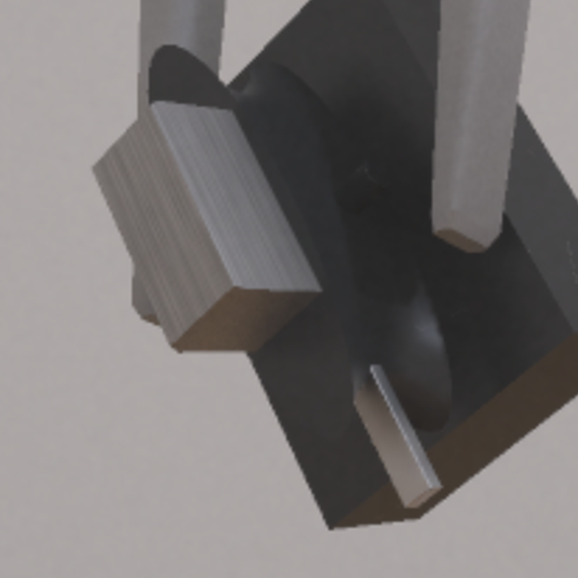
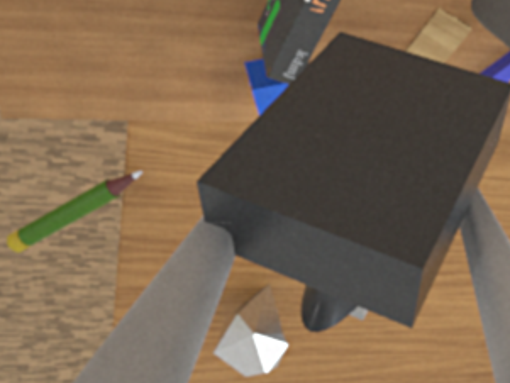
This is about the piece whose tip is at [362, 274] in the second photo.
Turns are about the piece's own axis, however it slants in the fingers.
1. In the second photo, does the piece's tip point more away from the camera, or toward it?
away
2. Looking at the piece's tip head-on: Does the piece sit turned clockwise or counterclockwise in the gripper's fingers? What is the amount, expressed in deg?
23° counterclockwise
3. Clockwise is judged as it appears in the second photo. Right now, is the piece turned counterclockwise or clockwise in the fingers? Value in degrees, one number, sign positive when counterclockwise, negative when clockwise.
-23
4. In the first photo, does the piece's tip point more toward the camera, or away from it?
toward
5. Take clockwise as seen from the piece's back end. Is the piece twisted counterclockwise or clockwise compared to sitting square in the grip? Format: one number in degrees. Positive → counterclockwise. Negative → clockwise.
-23
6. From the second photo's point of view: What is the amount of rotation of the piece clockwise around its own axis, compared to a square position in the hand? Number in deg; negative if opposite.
23
